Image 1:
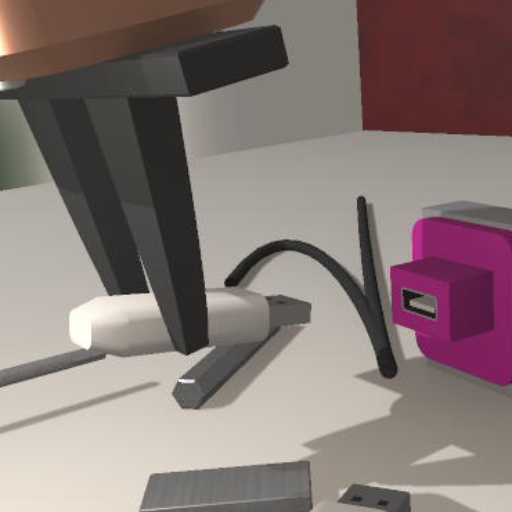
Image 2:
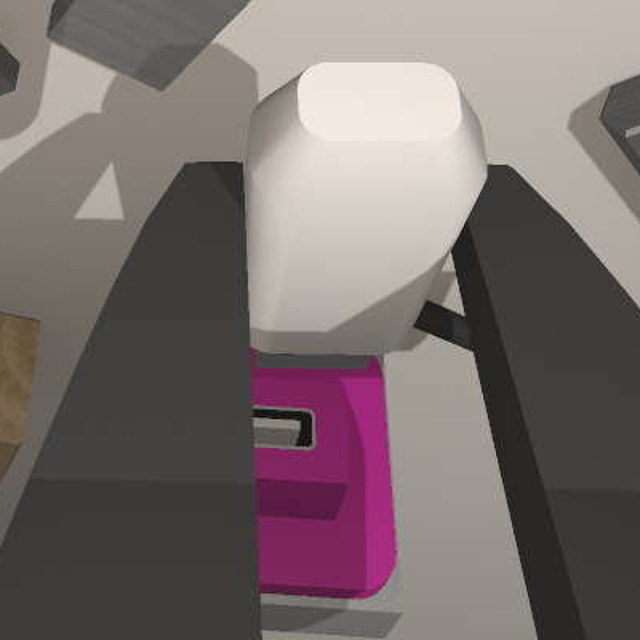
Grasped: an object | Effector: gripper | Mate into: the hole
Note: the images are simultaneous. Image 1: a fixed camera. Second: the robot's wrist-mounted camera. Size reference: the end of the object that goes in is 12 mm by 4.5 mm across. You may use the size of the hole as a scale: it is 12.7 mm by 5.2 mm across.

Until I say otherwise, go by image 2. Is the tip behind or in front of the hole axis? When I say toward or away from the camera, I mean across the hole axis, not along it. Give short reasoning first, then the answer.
Image 2: tip at (310, 349), hole at (266, 426)
Image 1: tip at (296, 308), hole at (419, 303)
Let g be the gap along the axis, d the offset away from image 2's camera, and s the offset to the right in image 2
s ≈ 3.0 mm
In image 2 it looks 9.2 mm out along the axis: 0.41 g + 0.91 d - 0.02 s = 9.2
In image 1 it looks 26.8 mm out along the axis: 0.8 g + 0.34 d + 0.5 s = 26.8
Solving: g = 33.8 mm, d = -5.0 mm
Final answer: In front

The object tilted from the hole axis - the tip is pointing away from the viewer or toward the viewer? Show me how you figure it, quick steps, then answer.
If it were straight, the object would be seen about 29° from end-on
It's seen about 21° from end-on
Its back end leans 29 - 21 = 8° toward the viewer, so its tip points away from the viewer
Final answer: Away
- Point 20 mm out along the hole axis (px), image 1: (352, 321)
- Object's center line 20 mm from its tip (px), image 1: (216, 316)
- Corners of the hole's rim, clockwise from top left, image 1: (402, 288), (435, 298), (436, 319), (403, 308)
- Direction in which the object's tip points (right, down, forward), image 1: [0.78, -0.07, 0.63]
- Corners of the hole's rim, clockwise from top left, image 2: (221, 406), (311, 412), (312, 447), (220, 441)
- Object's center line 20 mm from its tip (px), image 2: (330, 275)
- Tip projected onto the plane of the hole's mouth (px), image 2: (278, 468)
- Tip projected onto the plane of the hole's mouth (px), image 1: (414, 279)
